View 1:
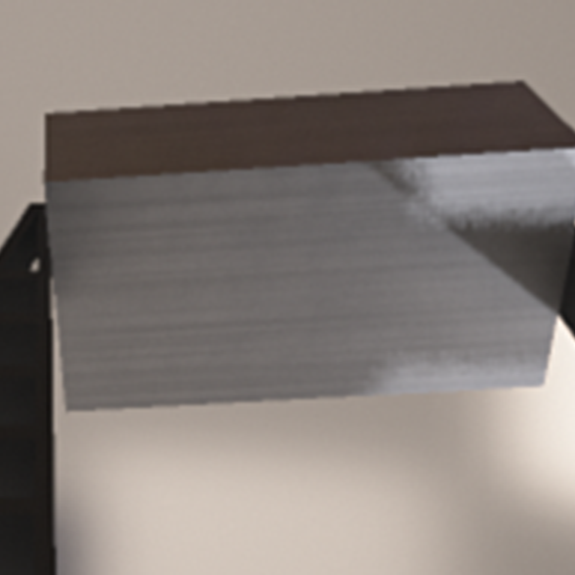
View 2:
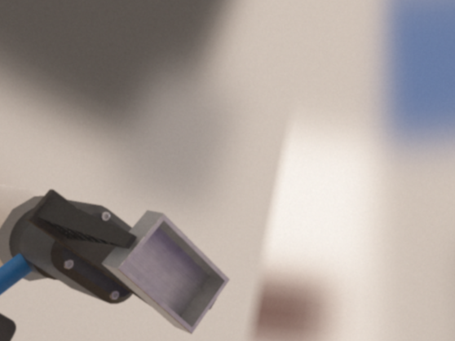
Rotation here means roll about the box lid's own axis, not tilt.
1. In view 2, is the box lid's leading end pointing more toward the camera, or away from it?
Toward
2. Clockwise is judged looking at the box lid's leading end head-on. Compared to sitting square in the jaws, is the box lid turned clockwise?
Yes
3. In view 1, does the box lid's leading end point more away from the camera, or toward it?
Away
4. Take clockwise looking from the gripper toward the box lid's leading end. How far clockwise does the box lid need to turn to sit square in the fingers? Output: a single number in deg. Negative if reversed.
4.6
